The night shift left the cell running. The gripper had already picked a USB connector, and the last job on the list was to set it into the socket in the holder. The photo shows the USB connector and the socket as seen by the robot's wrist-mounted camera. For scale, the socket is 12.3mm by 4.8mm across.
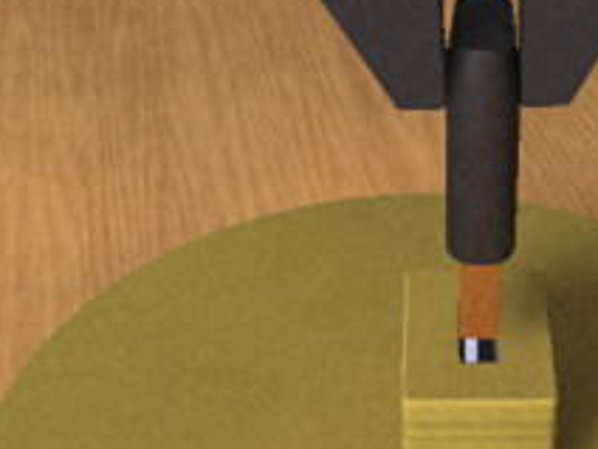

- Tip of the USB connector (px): (478, 305)
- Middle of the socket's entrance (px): (477, 330)
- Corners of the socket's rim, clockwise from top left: (457, 299), (495, 299), (499, 363), (459, 363)
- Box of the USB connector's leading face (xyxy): [459, 273, 498, 340]
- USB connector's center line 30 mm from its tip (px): (482, 91)
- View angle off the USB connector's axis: 49°
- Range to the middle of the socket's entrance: 17.2 cm
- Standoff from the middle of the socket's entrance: 7.0 mm
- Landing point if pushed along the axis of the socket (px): (477, 351)

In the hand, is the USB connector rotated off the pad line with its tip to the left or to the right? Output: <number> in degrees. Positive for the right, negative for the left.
-2

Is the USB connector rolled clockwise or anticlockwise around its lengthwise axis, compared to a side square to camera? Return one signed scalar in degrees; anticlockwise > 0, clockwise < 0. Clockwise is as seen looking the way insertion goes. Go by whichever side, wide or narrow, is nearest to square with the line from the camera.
1

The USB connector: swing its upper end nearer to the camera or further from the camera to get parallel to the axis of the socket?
Further

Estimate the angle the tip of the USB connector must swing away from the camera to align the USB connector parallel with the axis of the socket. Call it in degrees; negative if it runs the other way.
-2

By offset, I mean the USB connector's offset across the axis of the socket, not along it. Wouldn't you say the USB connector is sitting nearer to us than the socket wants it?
Yes

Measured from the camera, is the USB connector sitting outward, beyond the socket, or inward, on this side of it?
Inward

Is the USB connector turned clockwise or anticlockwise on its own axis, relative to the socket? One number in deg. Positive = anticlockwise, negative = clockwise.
-1

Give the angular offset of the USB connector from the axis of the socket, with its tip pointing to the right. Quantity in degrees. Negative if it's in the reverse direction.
0
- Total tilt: 2°
